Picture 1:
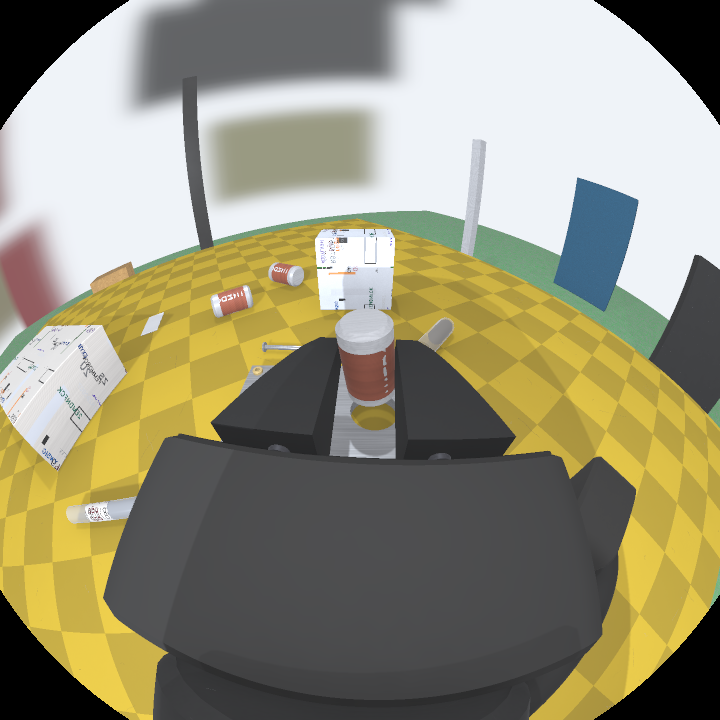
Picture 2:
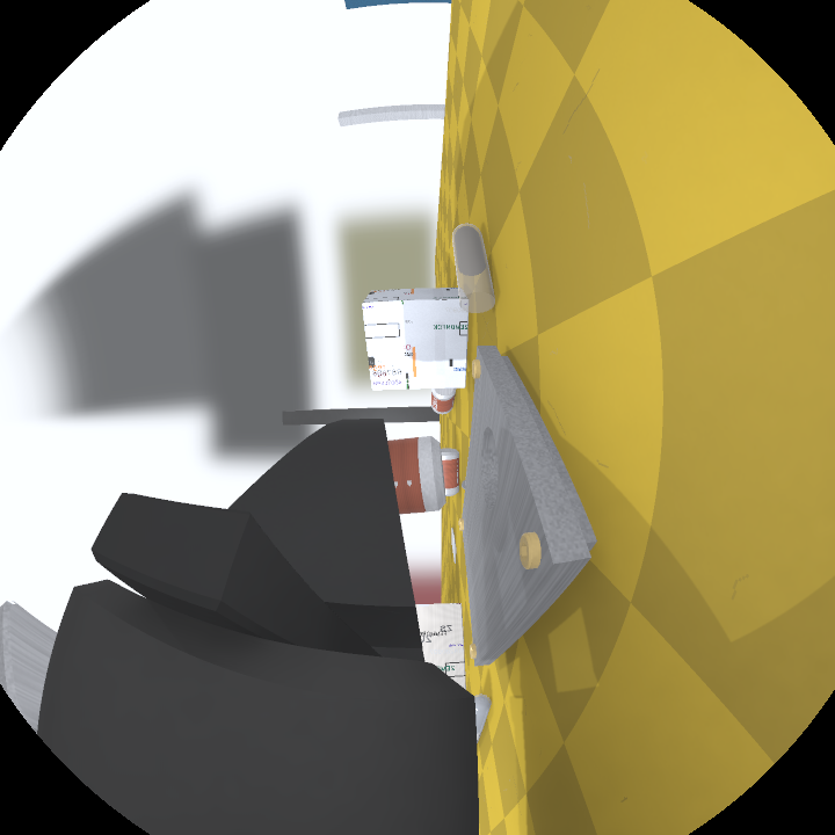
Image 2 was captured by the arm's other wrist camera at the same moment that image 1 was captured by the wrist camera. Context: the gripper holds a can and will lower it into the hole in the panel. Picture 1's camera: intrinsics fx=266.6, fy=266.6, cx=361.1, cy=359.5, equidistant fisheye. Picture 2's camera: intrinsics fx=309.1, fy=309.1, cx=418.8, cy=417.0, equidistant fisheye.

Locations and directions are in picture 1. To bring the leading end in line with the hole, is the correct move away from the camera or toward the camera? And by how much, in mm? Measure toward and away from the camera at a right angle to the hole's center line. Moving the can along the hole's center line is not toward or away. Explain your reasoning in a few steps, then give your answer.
Picture 1: leading end at (372, 391), hole at (374, 410)
Picture 2: leading end at (442, 472), hole at (488, 468)
Let g be the gap along the axis, d the offset away from picture 1's camera, and s the offset to the right in picture 1
s ≈ -1.5 mm
In picture 1 it looks 8.2 mm out along the axis: 0.64 g + 0.77 d + 0.01 s = 8.2
In picture 2 it looks 12.4 mm out along the axis: 0.98 g + 0.13 d - 0.15 s = 12.4
Solving: g = 12.4 mm, d = 0.4 mm
So: Toward, 0.4 mm
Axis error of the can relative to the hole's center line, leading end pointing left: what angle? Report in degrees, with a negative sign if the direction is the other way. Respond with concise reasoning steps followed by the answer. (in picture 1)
Leading end at (372, 391)
30 mm back along its center line: (365, 333)
If it were straight, that would be at (374, 332)
The difference has a component of 9.0 px left
At about 2.81 px/mm, that's 9.0 / 2.81 = 3.2 mm
Its back end leans asin(3.2 / 30) = 6° that way, so its leading end points right
So: -6
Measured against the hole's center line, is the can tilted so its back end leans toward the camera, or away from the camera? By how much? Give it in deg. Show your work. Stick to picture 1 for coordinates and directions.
If it were straight, the can would be seen about 44° from end-on
It's seen about 43° from end-on
Its back end leans 44 - 43 = 1° toward the camera, so its leading end points away from the camera
So: Toward, 1 deg
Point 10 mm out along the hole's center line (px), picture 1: (375, 395)
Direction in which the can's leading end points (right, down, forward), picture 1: [0.11, 0.76, 0.64]
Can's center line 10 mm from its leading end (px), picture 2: (406, 476)
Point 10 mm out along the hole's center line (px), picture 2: (451, 470)
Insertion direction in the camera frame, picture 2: [1.00, -0.02, -0.02]
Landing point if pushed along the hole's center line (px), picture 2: (487, 470)
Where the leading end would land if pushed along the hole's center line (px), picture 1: (371, 409)
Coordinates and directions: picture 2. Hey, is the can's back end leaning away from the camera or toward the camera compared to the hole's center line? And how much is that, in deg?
Away, 4 deg
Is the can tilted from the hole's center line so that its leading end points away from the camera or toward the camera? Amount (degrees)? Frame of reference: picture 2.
Toward, 4 deg
